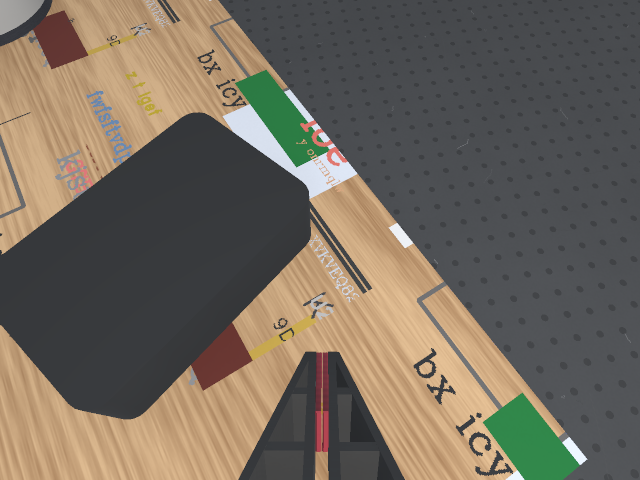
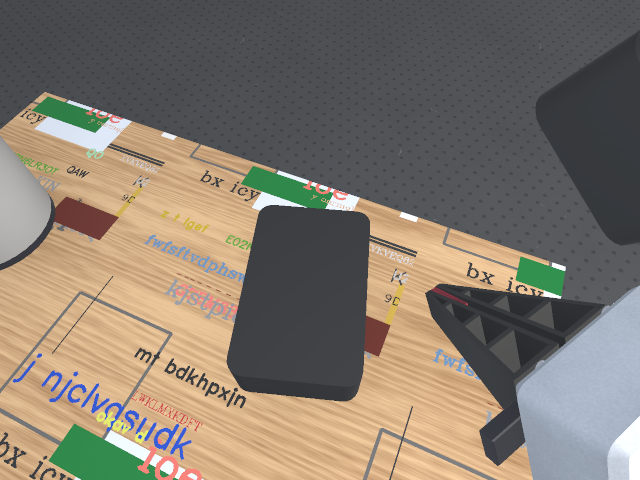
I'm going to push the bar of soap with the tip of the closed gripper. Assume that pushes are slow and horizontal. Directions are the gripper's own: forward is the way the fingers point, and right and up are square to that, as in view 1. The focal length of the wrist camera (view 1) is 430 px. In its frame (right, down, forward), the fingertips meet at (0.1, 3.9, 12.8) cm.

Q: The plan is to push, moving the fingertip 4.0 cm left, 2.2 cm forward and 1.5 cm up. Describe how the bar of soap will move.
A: It slides along with almost no turn.

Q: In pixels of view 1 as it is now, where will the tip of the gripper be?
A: (201, 286)
